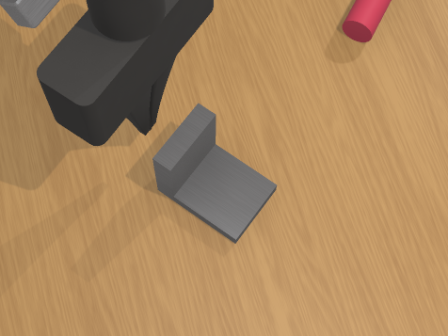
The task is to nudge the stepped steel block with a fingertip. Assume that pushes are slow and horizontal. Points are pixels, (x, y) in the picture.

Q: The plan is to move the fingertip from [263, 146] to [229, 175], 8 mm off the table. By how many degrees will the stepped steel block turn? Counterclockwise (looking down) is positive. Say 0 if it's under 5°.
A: -16
